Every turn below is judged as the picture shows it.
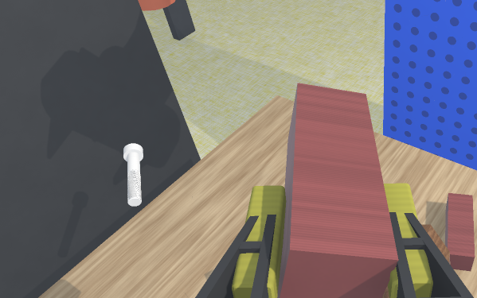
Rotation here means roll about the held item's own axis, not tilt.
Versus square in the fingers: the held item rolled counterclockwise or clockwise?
clockwise
